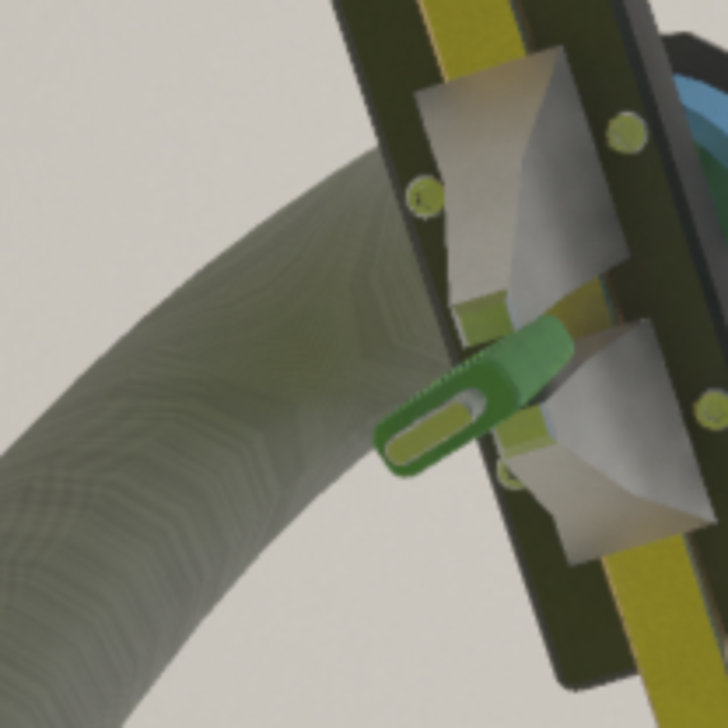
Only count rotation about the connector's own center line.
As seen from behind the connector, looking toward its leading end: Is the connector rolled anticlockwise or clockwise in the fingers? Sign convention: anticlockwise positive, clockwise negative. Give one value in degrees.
-15
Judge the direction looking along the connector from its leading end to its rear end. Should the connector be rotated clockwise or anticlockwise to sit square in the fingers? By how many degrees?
15 degrees clockwise
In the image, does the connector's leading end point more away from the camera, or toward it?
toward
